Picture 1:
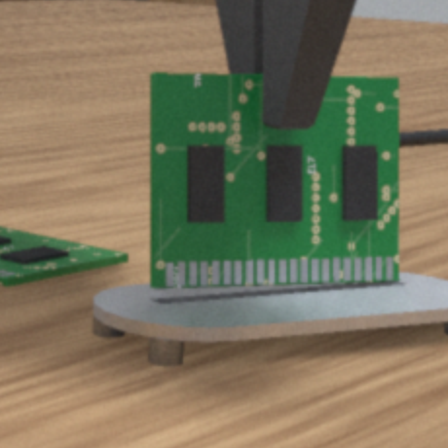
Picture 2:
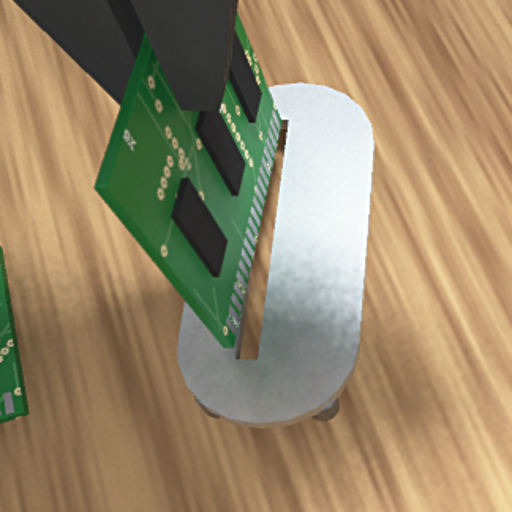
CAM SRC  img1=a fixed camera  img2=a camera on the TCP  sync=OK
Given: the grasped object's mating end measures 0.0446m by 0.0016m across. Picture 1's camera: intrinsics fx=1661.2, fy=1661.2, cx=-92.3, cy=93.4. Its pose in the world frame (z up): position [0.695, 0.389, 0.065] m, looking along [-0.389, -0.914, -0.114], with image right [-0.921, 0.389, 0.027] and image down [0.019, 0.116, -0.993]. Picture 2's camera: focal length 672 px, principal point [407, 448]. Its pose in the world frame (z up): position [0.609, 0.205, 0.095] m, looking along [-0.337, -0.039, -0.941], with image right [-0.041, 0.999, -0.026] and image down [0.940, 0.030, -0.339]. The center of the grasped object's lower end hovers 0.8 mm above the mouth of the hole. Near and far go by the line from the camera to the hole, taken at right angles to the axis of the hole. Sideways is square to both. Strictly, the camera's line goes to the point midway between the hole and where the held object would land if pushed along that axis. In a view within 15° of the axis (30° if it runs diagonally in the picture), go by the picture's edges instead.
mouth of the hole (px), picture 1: [282, 291]
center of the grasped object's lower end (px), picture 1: [278, 284]
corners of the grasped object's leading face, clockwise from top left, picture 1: [151, 288], [391, 280], [398, 281], [157, 289]
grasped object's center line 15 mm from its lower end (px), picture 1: [278, 189]
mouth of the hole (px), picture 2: [264, 230]
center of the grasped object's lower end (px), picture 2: [255, 227]
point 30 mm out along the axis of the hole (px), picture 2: [206, 68]
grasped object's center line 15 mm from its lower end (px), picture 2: [215, 155]
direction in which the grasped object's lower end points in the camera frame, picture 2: [0.16, 0.37, 0.91]
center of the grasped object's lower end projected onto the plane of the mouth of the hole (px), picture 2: [256, 230]
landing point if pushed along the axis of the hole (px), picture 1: [277, 289]

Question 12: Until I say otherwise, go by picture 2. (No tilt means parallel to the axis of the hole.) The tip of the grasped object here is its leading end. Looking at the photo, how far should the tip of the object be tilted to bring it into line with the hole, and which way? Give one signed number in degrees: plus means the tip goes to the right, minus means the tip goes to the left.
-6°

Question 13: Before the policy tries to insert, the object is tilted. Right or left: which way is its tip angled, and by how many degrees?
Right, 6 degrees

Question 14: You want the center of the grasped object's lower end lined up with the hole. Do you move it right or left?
right

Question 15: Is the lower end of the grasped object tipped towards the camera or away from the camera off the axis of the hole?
towards

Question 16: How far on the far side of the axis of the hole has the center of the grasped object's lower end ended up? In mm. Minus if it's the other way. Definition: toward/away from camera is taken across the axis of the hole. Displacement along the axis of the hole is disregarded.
0.5

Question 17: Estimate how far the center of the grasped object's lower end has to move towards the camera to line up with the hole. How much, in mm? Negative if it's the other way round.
0.5

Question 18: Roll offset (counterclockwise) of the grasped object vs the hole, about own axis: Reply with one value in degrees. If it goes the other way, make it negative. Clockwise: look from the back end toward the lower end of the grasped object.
-3

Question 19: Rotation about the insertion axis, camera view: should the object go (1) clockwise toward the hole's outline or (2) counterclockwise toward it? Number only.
2

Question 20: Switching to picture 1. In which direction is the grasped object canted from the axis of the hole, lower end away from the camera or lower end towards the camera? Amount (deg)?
7° towards

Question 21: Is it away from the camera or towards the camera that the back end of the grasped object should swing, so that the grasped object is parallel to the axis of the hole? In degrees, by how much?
7° towards
